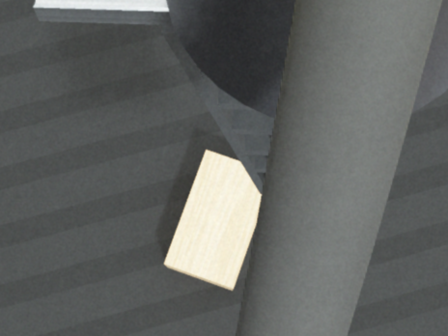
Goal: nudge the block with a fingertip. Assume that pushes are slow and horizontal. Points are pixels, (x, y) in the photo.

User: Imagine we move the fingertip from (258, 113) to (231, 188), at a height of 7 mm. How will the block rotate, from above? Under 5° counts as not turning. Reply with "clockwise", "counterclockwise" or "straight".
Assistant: straight
